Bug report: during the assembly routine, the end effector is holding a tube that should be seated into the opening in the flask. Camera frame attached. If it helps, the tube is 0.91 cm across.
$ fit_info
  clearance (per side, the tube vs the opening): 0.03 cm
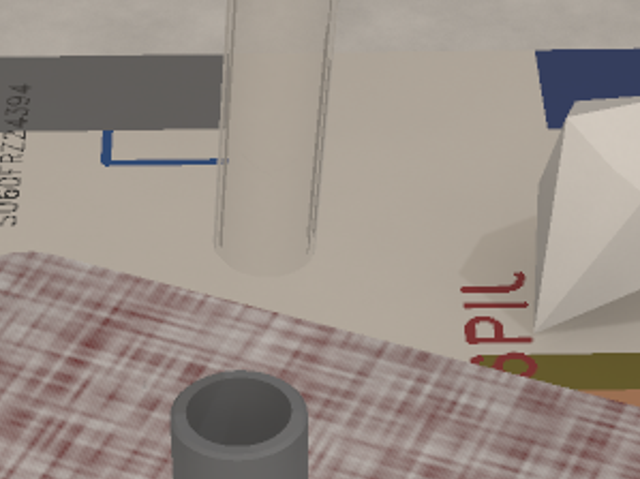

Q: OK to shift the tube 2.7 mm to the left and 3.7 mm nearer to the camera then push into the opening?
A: Not yet. Tilt the tube's rear end 4° to the left and 6° further from the camera, pivoting on its tip. Then make that move, and push it straight in.
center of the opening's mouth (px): (238, 411)
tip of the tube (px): (264, 242)
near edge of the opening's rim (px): (239, 446)
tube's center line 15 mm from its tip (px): (274, 112)
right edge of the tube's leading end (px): (315, 243)
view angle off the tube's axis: 48°
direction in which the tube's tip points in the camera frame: [-0.08, 0.70, 0.71]
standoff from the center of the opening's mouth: 16.6 mm
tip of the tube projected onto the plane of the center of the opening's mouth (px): (267, 385)
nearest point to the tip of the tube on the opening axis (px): (234, 267)
